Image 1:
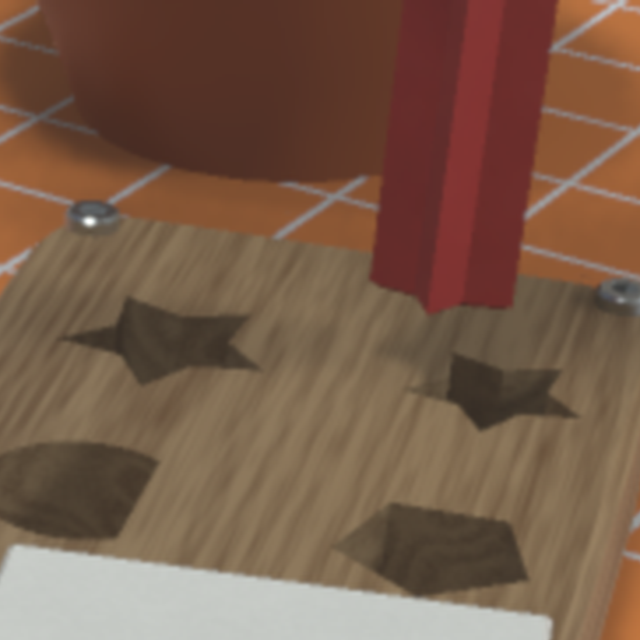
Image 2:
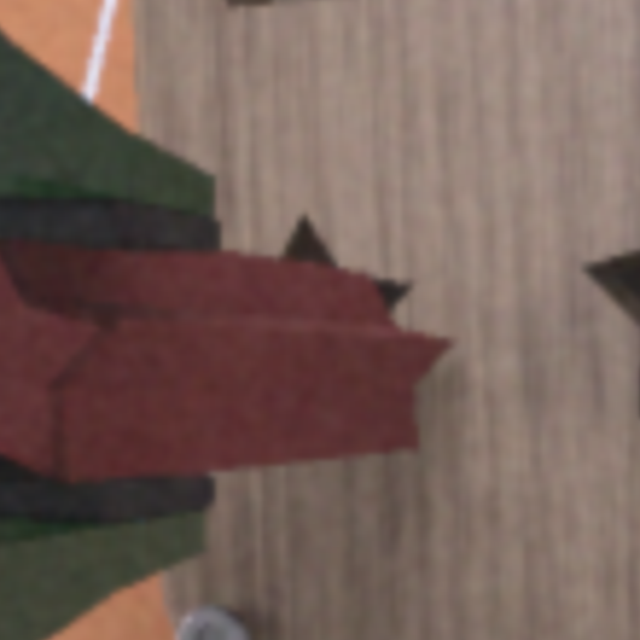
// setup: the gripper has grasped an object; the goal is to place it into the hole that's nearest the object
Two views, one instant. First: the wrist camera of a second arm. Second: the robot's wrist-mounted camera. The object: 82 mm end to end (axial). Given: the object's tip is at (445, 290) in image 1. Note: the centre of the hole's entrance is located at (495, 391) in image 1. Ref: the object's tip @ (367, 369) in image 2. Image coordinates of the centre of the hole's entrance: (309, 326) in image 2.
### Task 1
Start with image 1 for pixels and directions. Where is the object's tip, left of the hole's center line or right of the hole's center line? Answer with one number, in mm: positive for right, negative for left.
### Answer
-6.5

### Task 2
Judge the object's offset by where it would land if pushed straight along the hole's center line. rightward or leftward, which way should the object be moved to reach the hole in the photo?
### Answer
rightward
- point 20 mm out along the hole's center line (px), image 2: (241, 321)

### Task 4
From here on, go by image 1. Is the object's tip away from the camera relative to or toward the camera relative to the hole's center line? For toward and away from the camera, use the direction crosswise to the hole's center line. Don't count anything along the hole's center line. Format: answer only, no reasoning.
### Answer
away

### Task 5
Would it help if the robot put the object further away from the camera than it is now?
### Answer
No
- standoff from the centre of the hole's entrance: 8.3 mm
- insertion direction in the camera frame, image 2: [0.25, 0.01, 0.97]
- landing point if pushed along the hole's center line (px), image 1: (435, 365)
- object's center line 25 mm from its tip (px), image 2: (283, 367)

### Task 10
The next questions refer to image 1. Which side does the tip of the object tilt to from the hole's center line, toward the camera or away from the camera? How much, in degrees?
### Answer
0.0°
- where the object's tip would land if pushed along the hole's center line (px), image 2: (391, 369)
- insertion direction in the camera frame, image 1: [-0.02, 0.80, 0.60]
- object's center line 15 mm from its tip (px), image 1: (464, 150)
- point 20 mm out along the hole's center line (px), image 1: (523, 207)
